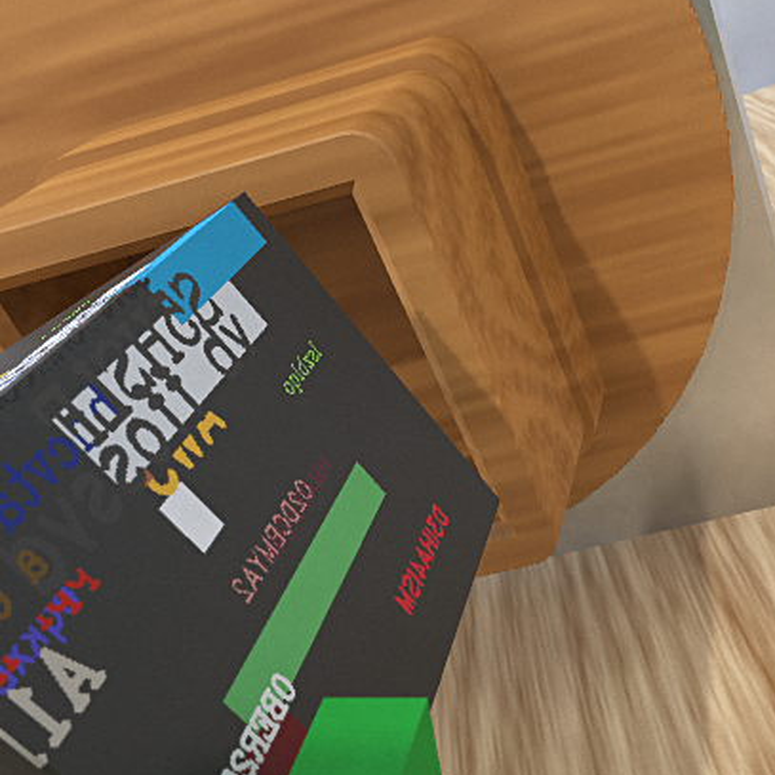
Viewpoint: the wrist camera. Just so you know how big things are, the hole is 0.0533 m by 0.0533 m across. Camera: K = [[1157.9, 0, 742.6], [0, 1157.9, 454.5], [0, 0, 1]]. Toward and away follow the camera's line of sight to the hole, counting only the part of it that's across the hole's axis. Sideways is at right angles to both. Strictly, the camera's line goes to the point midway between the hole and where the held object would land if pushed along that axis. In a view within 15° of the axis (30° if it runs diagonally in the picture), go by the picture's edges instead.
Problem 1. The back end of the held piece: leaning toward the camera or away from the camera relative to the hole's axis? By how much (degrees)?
0.0 degrees

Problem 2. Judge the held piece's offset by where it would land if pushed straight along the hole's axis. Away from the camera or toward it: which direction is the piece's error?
Toward the camera.

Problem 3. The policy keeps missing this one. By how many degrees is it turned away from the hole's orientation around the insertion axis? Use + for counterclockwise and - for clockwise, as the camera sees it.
15.3°

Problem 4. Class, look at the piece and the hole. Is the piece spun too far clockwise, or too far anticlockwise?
anticlockwise

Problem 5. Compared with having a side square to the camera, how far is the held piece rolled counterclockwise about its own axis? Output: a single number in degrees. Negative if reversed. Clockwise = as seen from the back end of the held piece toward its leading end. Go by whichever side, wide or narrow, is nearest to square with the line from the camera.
-18.2

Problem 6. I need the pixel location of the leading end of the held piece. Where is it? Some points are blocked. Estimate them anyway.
(235, 443)

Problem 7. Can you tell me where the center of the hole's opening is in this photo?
(256, 420)

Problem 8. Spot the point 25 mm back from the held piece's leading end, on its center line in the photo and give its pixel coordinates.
(146, 560)

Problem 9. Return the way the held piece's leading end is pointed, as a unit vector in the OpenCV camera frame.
[0.00, -0.51, 0.86]

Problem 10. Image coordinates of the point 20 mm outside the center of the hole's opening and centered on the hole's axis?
(200, 495)

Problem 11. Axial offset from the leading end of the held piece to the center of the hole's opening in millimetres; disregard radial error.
21 mm

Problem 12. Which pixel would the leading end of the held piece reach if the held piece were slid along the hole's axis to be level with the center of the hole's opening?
(290, 369)
